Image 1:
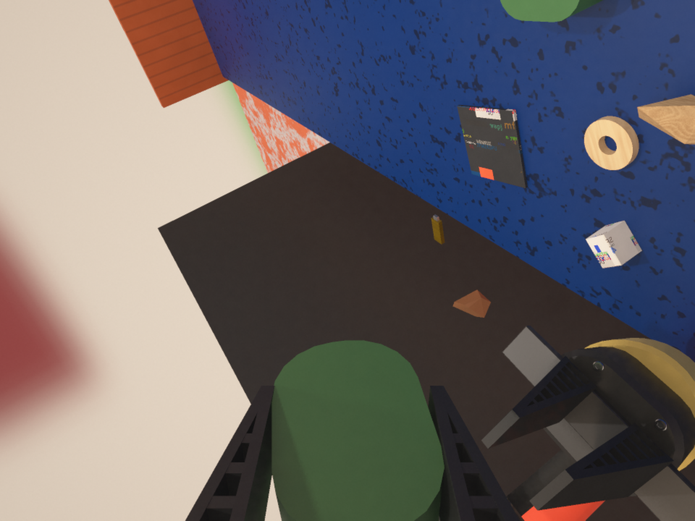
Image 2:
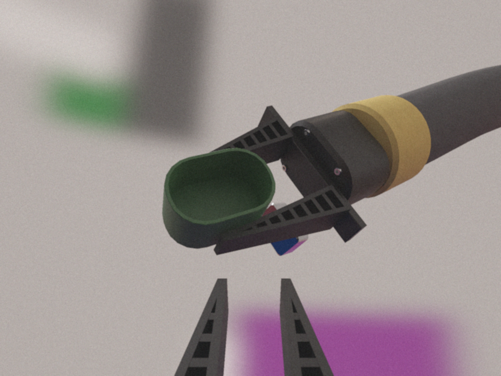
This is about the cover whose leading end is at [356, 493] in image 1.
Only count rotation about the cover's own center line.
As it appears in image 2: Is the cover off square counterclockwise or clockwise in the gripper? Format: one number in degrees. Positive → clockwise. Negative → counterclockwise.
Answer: 7.9
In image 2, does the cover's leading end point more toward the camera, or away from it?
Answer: Toward
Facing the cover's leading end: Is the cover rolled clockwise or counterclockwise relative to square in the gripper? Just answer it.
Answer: Clockwise
